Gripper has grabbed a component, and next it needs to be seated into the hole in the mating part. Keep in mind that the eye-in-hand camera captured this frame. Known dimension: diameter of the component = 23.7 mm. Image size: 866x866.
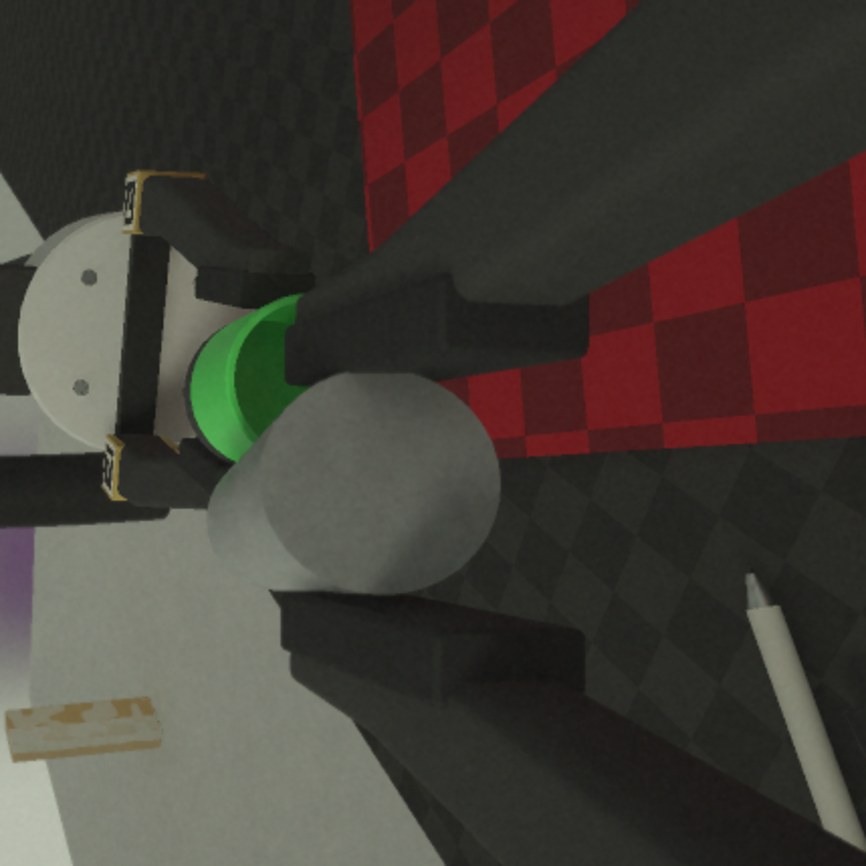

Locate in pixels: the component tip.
(276, 521)
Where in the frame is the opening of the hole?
(312, 379)
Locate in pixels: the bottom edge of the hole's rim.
(319, 458)
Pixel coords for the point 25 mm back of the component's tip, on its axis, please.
(302, 510)
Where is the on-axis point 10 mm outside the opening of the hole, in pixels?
(336, 373)
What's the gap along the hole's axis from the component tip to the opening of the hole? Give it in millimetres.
3.1 mm
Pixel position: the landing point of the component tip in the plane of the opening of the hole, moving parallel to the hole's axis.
(270, 520)
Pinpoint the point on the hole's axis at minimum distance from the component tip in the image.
(319, 377)
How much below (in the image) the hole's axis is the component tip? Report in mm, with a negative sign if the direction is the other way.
24.2
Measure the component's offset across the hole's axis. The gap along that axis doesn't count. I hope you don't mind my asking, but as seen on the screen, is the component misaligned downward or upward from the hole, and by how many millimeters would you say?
Downward, 24.2 mm
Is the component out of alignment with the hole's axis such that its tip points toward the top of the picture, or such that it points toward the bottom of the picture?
down
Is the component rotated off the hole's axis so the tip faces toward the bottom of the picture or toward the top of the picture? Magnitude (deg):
7° down
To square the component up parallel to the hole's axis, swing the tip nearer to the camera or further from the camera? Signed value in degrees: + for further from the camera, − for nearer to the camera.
-12
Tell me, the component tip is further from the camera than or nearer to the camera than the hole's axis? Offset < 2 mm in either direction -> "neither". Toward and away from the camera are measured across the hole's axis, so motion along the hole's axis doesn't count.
nearer
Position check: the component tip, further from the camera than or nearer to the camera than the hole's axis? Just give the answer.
nearer
